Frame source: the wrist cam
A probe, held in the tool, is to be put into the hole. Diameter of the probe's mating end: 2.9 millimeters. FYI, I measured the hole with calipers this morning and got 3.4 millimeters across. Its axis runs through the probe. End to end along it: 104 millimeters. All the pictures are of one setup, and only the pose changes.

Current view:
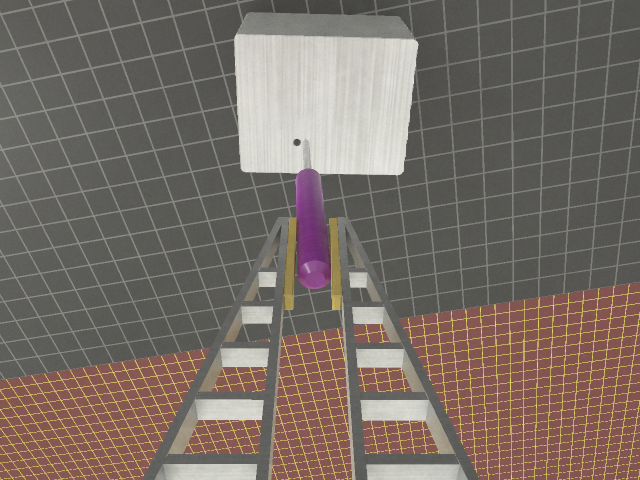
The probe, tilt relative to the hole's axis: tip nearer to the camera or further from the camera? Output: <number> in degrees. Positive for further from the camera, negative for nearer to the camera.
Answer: 1
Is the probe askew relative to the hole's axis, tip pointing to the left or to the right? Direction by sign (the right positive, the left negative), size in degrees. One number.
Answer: -2
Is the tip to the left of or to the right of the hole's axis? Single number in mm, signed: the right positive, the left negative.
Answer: 4
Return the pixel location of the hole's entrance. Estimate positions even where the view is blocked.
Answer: (297, 142)
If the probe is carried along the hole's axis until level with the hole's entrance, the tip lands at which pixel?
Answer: (305, 125)
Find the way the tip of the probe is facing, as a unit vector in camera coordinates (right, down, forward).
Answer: [-0.05, -0.51, 0.86]

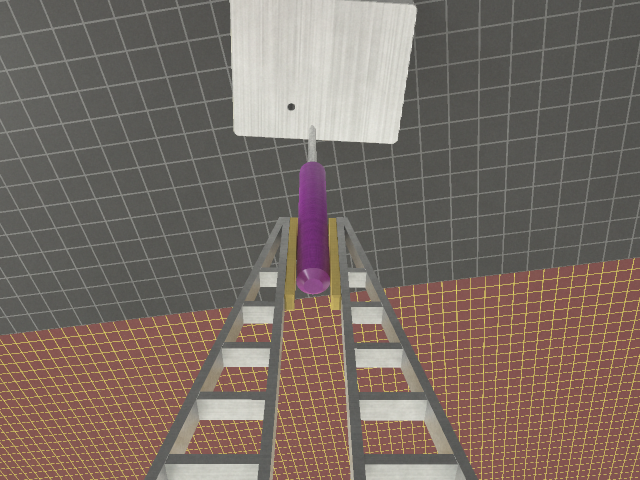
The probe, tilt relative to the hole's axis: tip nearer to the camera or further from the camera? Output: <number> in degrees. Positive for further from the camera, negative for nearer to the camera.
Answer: 0
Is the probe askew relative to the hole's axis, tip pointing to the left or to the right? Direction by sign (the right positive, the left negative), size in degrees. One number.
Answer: 0
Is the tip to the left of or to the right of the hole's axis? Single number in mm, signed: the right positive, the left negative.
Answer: 9
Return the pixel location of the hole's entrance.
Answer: (291, 107)
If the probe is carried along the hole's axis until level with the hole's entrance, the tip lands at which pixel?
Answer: (312, 105)
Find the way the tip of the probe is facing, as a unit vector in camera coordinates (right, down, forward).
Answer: [-0.01, -0.58, 0.82]

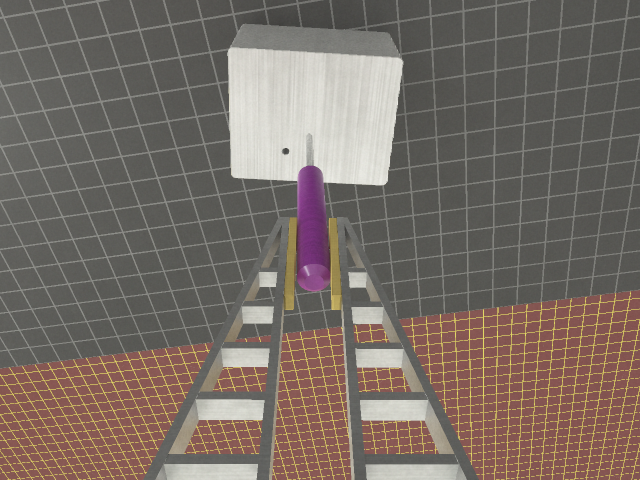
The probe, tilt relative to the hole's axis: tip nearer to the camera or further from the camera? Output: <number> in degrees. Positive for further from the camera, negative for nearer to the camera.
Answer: 0
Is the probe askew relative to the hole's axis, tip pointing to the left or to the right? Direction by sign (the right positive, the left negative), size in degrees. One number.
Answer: -1
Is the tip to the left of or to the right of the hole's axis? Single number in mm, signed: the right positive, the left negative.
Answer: 10
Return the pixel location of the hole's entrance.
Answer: (285, 151)
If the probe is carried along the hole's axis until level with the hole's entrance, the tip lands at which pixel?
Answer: (309, 113)
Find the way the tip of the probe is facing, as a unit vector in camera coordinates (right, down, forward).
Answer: [-0.03, -0.54, 0.84]

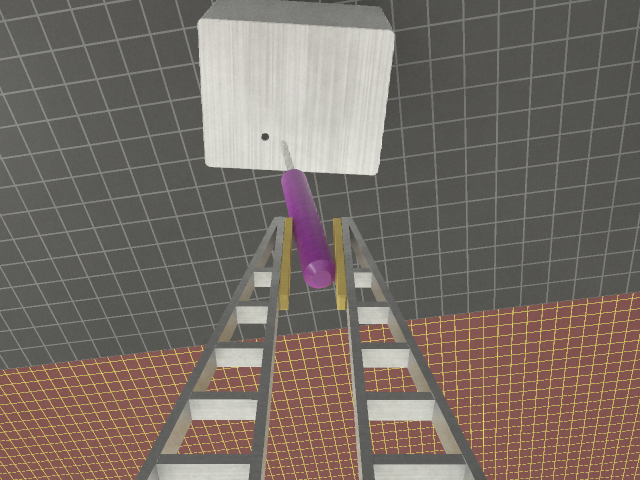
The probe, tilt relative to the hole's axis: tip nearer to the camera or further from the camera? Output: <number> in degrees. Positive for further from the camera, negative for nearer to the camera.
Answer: 4
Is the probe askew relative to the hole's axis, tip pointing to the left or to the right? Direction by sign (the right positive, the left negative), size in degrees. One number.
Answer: -8
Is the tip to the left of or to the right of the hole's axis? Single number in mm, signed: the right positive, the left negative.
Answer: 7
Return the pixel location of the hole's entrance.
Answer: (265, 137)
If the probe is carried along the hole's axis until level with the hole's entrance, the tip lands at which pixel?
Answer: (282, 137)
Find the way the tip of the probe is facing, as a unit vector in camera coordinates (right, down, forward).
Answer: [-0.16, -0.50, 0.85]
